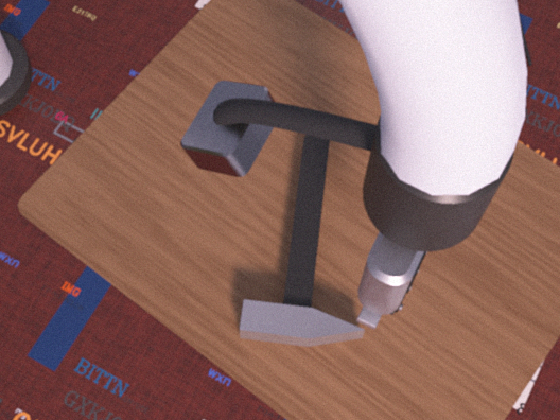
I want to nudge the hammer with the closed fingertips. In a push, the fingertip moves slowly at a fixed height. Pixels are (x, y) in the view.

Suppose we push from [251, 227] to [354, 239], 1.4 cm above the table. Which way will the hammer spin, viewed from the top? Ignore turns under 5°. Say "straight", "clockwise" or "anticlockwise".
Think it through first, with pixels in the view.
In the view, it goes mostly right.
The center of mass is at [292, 314].
The push's line passes above the center of mass.
Pushing right, above the center of mass, turns it clockwise.
Answer: clockwise
